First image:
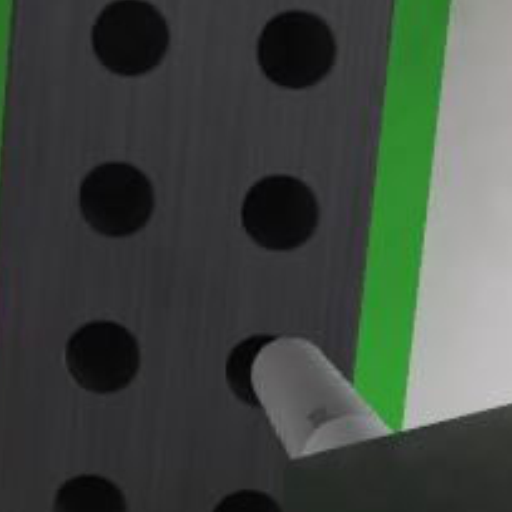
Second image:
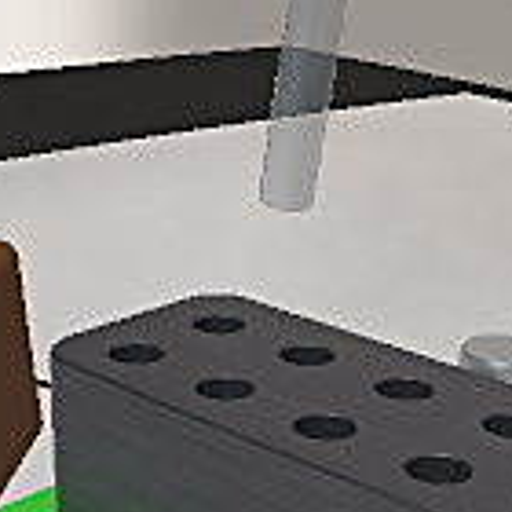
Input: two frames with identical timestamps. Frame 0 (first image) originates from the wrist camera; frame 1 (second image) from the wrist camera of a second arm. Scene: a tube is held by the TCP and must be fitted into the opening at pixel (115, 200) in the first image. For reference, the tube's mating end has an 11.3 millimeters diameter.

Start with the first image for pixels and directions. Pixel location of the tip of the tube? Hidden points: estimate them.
(289, 374)
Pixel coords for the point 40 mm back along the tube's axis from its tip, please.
(334, 438)
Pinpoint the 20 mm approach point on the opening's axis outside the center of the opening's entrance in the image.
(120, 221)
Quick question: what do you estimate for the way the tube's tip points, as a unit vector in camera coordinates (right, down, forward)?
[0.11, -0.03, 0.99]
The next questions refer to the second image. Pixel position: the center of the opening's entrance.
(404, 388)
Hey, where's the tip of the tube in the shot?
(285, 204)
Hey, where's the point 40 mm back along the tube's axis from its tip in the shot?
(315, 14)
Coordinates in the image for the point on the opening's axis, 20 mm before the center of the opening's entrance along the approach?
(411, 304)
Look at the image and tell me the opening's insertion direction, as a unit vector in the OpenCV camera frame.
[-0.09, 0.95, 0.30]
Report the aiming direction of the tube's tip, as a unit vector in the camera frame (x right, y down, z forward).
[-0.19, 0.93, 0.32]
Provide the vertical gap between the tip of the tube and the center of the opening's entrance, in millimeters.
43.8 mm
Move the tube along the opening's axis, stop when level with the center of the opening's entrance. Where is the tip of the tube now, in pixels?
(276, 399)
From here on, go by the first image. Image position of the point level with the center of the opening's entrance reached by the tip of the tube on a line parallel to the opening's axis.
(250, 303)
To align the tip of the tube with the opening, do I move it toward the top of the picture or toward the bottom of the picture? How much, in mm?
Up, 18.1 mm
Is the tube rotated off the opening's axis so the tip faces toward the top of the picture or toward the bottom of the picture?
Down
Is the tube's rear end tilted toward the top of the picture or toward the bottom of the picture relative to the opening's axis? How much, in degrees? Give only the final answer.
Up, 6 deg
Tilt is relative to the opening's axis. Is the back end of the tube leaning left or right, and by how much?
Left, 2°
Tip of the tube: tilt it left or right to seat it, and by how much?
Left by 2°
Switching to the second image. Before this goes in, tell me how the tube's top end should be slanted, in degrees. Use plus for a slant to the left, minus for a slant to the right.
+5°
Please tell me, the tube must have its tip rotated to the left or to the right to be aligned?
To the right.
